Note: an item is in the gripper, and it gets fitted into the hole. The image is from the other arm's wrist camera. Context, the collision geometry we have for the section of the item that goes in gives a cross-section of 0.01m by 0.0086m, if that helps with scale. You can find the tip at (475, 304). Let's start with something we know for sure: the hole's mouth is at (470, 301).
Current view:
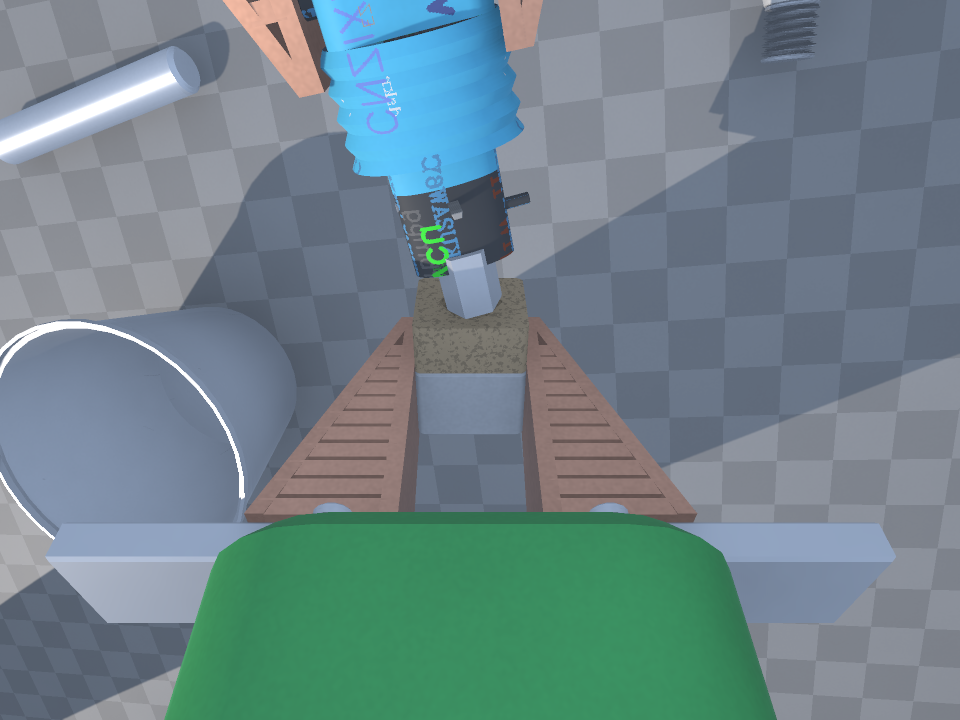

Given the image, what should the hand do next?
Tilt the item's tail end 12° right, pivoting on its tip. Twist it 10° clockwise, as seen from its tail end. Move the item 1 mm left and 3 mm away from the camera. Then slide it straight in.
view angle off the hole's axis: 60°
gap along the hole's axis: 1 mm
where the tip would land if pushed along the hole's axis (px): (475, 309)
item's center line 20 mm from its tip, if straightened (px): (475, 193)
